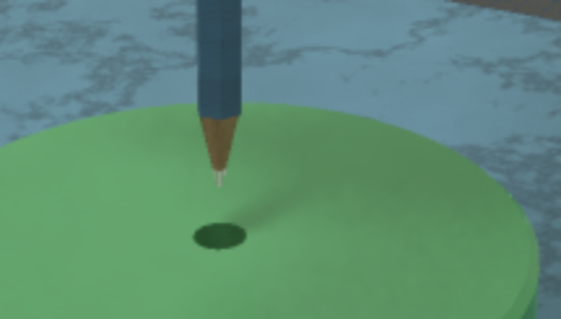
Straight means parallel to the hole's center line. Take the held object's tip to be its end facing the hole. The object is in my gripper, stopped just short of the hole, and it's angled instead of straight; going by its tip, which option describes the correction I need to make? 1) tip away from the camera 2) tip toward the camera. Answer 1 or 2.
1
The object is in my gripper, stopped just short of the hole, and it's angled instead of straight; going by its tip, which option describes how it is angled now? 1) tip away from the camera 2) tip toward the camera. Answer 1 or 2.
2
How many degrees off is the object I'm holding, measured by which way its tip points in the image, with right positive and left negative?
-2°
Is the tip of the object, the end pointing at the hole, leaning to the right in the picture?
No
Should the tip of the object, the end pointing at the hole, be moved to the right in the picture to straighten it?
Yes
